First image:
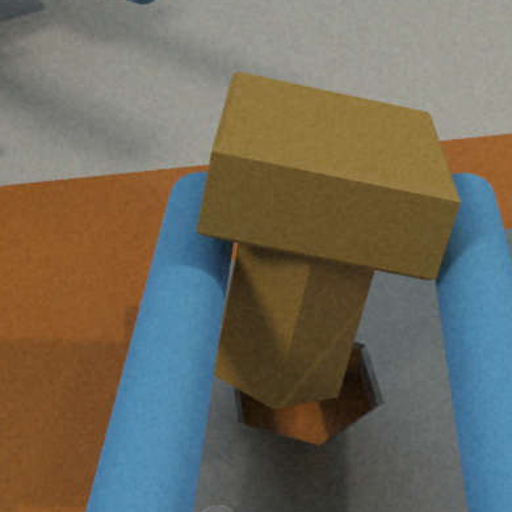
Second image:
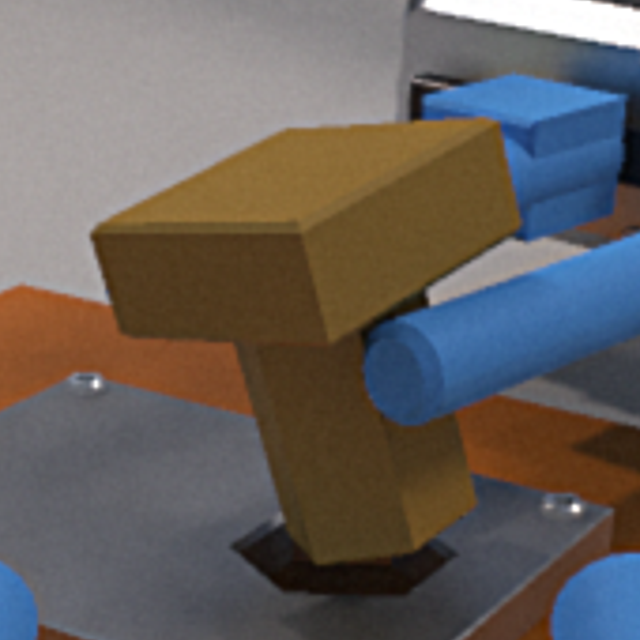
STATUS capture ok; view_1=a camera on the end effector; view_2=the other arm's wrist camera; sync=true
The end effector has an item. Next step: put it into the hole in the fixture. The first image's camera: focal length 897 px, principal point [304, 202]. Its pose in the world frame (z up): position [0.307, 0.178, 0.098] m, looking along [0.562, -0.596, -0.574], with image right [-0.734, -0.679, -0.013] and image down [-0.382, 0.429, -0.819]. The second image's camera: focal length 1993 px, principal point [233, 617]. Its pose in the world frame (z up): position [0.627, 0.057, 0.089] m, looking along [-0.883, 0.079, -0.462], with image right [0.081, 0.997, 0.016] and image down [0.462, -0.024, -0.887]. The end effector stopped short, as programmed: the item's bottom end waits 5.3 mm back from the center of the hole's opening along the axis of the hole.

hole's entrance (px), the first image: [305, 382]
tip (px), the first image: [276, 367]
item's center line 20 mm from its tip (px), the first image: [299, 274]
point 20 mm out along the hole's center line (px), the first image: [303, 301]
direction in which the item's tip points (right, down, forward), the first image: [-0.21, 0.88, 0.42]
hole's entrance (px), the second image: [343, 550]
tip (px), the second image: [382, 523]
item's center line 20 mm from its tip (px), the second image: [345, 383]
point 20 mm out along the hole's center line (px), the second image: [349, 410]
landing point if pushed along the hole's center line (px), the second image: [380, 559]
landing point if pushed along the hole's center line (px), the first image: [277, 387]

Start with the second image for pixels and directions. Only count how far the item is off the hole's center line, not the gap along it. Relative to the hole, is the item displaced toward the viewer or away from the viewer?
Toward the viewer

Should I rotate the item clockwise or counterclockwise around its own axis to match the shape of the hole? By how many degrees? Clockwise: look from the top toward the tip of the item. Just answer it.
counterclockwise, 11 deg

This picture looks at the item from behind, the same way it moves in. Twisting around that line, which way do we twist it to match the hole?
Counterclockwise.

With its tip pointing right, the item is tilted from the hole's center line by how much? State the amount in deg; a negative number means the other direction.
16

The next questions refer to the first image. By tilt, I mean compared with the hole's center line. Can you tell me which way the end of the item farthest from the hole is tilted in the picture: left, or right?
Right

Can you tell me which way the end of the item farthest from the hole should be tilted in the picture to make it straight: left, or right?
Left

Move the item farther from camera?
Yes
